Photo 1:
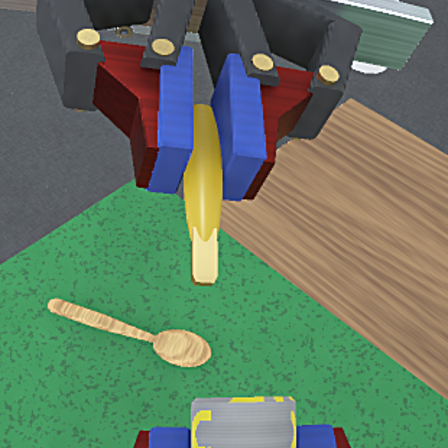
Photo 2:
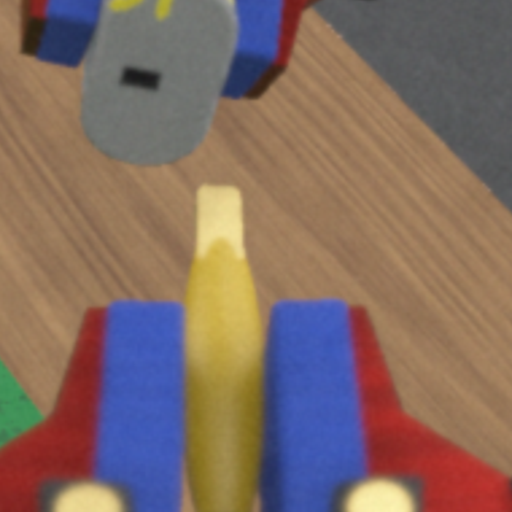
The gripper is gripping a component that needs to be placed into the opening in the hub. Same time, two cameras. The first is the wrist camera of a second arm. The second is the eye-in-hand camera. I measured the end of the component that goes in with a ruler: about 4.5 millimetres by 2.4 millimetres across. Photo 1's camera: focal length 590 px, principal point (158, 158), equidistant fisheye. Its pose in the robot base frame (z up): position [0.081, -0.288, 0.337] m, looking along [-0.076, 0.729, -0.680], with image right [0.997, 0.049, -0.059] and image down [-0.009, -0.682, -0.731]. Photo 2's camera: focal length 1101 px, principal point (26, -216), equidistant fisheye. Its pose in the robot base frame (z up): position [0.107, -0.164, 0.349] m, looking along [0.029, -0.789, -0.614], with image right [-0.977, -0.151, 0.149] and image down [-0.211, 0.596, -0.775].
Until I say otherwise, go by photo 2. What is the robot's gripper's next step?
Tilt the component's rear end 3 deg right and 10 deg closer to the camera, pivoting on its tip. Twist it 11 deg clockwise, as seen from its rear end. Shift the component 0.78 cm left and 0.32 cm closer to the camera. Then slide it straight in.
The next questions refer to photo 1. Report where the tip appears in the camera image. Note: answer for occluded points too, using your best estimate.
(204, 284)
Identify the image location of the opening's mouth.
(253, 398)
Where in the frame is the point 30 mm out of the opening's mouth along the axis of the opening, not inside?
(250, 229)
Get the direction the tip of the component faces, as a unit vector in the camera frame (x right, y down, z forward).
[-0.03, 0.83, -0.56]
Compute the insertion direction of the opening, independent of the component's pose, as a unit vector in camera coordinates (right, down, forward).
[-0.02, 0.91, -0.41]
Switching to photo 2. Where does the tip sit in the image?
(217, 191)
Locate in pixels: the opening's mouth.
(140, 78)
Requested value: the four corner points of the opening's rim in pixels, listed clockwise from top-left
(123, 65), (162, 72), (157, 91), (118, 84)
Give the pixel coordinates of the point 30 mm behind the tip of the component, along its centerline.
(223, 427)
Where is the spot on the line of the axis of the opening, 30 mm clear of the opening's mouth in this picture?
(143, 228)
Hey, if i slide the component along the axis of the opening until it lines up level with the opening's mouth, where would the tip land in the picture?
(205, 95)
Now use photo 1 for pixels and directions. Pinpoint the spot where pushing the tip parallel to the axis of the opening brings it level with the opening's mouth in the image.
(203, 399)
